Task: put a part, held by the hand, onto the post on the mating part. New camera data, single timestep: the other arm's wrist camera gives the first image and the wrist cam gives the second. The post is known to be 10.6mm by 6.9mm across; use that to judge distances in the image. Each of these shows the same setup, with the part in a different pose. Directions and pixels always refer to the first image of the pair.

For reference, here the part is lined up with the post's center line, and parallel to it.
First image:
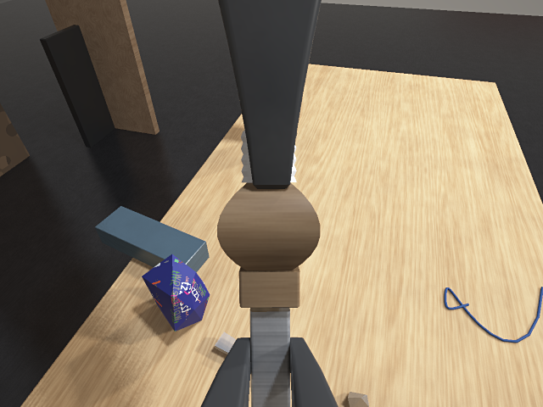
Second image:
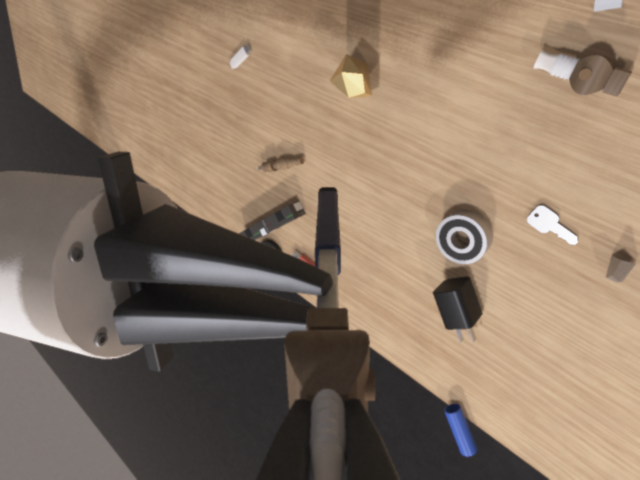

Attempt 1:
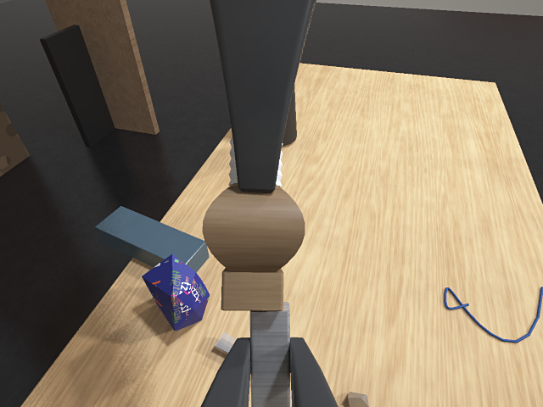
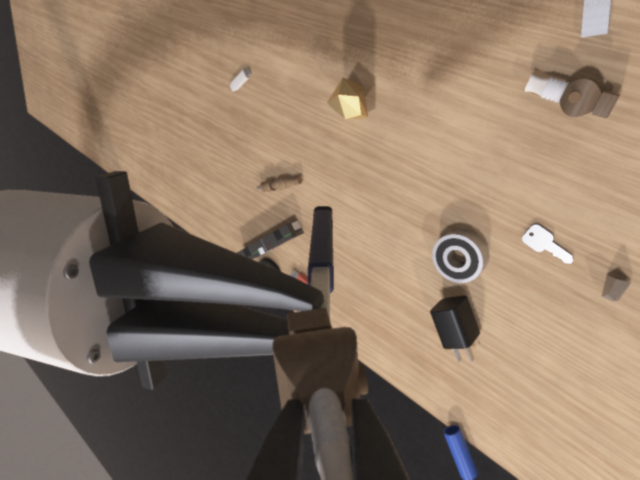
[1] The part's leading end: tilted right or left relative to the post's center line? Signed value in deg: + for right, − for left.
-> -2.0
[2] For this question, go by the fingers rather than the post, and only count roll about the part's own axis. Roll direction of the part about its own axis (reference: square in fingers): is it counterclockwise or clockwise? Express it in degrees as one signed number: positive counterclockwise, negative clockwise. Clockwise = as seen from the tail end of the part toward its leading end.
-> 2.9
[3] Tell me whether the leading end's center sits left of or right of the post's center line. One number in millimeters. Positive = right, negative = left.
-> -5
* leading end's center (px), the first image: (252, 305)
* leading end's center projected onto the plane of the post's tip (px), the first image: (252, 310)
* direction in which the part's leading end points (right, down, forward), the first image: [-0.02, 1.00, -0.07]

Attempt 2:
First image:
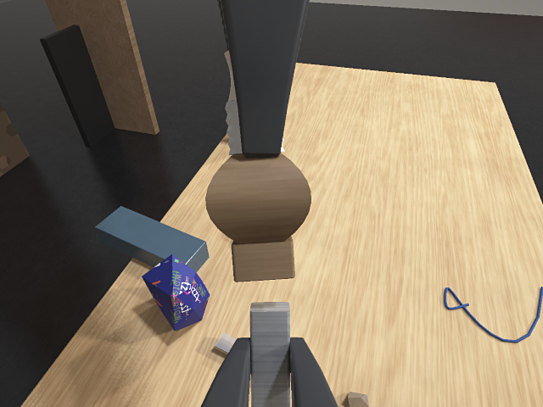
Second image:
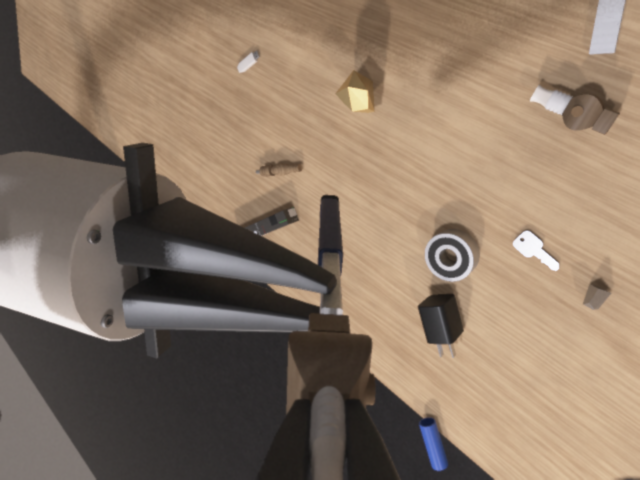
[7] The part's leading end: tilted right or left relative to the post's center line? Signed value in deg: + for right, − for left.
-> 3.3
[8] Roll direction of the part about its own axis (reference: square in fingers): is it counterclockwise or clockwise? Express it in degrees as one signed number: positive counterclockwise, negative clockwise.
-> -4.2
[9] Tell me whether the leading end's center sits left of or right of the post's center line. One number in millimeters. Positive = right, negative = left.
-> -1
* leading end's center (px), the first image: (264, 273)
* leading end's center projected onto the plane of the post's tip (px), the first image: (265, 308)
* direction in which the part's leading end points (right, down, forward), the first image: [0.07, 0.99, 0.09]

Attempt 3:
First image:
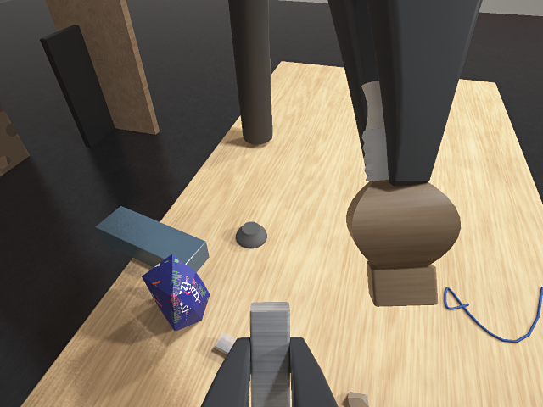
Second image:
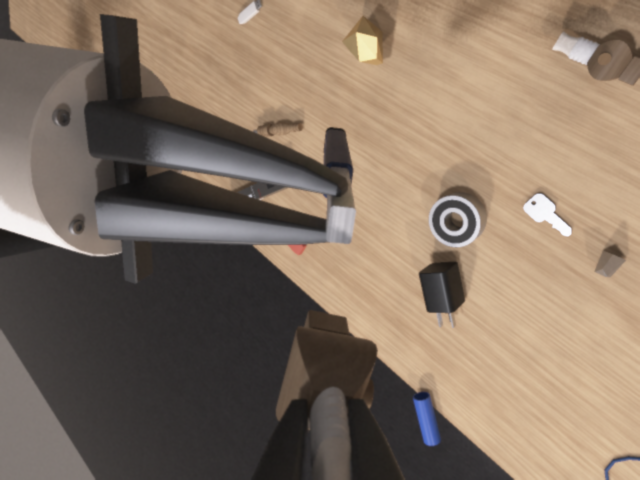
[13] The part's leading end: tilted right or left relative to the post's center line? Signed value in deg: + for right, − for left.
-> 4.6
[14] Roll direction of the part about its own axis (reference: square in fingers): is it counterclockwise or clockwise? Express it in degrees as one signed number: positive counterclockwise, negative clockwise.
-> -15.2
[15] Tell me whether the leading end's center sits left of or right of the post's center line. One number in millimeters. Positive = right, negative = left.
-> 34
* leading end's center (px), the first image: (401, 298)
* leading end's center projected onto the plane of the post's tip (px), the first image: (400, 307)
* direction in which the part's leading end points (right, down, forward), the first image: [0.08, 1.00, 0.04]

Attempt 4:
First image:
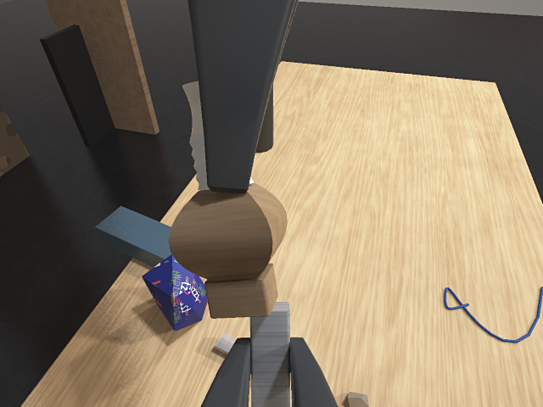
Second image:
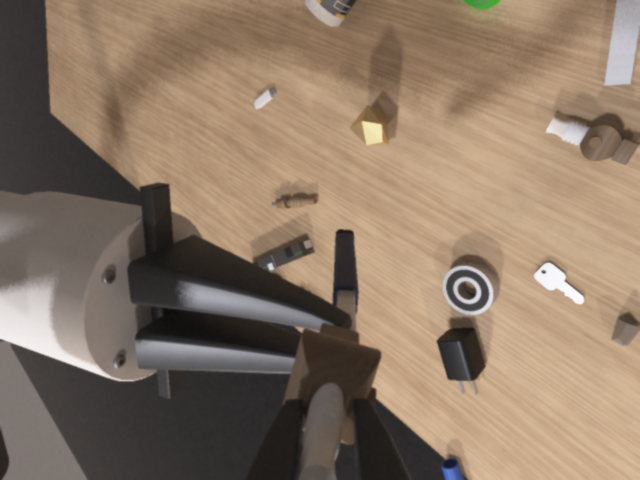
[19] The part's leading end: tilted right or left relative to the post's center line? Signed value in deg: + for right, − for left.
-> 8.1
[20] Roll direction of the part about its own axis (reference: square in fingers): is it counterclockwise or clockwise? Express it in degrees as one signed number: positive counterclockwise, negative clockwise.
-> -15.9
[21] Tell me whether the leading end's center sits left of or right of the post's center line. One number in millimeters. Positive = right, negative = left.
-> -6
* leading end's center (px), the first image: (245, 307)
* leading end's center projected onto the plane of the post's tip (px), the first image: (245, 312)
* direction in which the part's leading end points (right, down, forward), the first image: [0.15, 0.98, 0.14]
